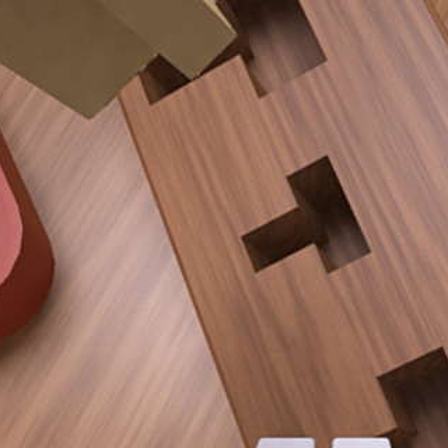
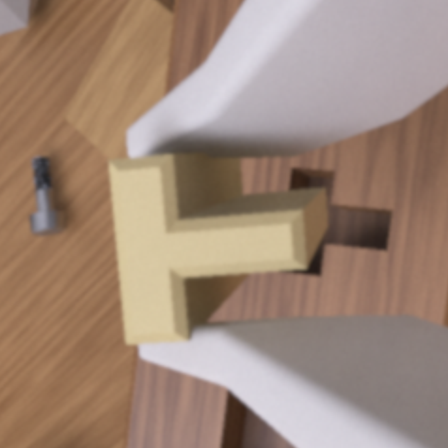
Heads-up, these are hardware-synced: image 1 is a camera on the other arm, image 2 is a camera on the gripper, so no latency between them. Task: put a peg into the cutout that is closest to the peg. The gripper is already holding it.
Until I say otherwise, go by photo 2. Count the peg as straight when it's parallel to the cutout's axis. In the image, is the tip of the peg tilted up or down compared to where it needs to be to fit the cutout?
up

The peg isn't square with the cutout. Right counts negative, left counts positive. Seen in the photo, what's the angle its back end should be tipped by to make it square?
7.5°

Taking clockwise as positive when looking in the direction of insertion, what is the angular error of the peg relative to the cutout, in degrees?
-10.5°

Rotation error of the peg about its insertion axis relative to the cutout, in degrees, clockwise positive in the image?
-10.5

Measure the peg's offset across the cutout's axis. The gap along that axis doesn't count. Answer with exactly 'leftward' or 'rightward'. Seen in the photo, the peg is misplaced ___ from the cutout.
leftward

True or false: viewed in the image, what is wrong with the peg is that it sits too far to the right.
False

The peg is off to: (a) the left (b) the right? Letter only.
a

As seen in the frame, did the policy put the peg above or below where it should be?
Below

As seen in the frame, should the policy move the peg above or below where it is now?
Above

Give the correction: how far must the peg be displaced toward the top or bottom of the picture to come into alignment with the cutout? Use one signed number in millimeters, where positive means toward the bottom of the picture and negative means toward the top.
-0.6 mm
